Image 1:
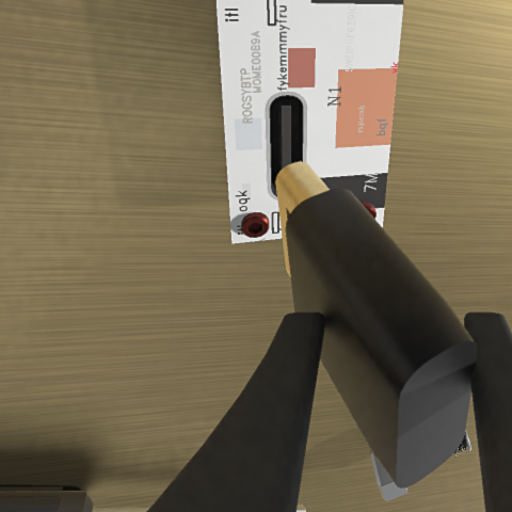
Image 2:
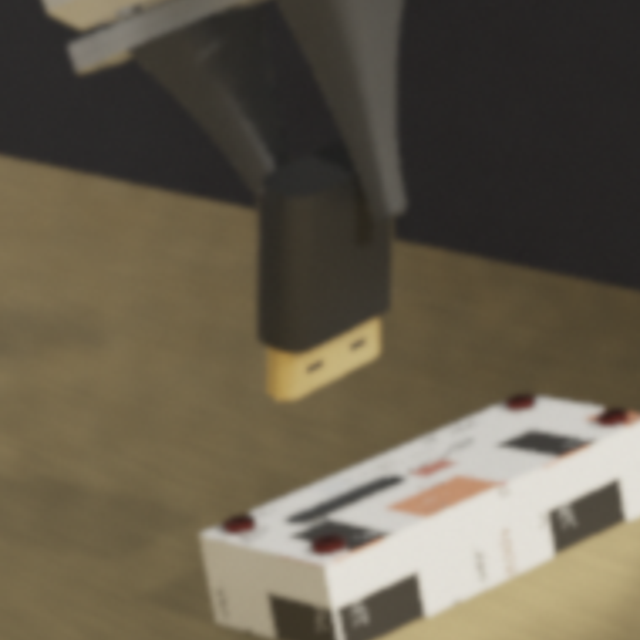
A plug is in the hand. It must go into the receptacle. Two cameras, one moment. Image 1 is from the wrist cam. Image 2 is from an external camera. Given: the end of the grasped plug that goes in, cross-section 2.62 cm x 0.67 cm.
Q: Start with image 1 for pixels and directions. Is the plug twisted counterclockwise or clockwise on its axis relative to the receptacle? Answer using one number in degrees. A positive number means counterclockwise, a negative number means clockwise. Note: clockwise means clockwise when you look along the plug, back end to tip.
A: 5

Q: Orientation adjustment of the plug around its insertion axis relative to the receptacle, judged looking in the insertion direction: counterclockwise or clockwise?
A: clockwise

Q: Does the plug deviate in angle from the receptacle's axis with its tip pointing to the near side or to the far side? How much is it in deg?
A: Near side, 4 deg

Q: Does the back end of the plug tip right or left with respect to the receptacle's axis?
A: Right

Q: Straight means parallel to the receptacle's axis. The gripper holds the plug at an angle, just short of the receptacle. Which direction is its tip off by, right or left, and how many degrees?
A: Left, 18 degrees

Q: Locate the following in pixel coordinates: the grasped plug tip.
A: [297, 220]

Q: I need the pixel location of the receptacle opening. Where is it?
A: [286, 149]

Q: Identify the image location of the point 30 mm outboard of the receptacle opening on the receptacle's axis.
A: [300, 238]

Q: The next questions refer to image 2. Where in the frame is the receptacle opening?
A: [346, 499]

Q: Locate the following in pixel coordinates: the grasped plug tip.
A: [323, 371]

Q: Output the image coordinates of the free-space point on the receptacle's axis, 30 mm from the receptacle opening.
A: [318, 347]

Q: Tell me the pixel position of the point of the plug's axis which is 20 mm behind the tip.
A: [325, 277]

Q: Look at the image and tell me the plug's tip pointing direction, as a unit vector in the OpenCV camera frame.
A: [-0.01, 0.86, 0.50]

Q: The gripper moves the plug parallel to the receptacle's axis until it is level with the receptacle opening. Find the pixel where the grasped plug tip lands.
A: [346, 499]

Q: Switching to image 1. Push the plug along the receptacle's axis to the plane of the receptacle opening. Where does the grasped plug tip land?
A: [286, 148]

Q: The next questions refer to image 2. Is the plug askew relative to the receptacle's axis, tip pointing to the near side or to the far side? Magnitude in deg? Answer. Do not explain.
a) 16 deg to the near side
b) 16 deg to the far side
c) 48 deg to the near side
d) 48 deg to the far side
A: b

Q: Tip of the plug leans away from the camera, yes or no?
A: Yes
